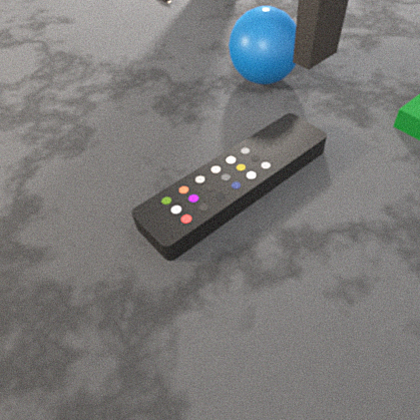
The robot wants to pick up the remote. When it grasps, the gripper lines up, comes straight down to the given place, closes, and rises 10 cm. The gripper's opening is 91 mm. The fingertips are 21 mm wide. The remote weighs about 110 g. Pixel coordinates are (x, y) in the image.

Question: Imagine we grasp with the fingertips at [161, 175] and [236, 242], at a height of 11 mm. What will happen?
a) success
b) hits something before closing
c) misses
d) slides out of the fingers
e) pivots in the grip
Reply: a
